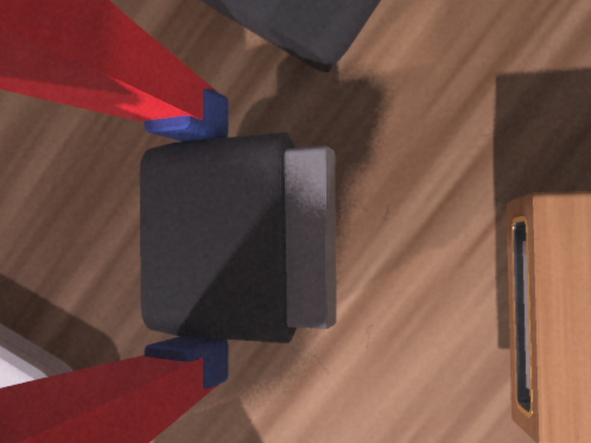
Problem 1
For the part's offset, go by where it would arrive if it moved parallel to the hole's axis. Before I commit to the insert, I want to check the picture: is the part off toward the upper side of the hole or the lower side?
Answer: It's off toward the upper side in the picture.
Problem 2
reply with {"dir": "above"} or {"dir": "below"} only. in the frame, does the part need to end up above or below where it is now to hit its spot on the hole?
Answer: {"dir": "below"}
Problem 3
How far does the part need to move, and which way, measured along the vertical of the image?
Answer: 14 mm toward the bottom
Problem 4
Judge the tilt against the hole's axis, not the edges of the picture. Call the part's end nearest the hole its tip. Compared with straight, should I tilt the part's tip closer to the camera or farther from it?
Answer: Farther from the camera.
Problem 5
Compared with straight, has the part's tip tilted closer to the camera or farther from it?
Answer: Closer to the camera.
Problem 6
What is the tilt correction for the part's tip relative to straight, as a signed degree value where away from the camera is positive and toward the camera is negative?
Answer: +12°
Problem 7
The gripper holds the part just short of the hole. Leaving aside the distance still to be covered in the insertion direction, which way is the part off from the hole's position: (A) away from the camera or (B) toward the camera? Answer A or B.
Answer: B
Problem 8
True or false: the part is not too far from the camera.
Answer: True
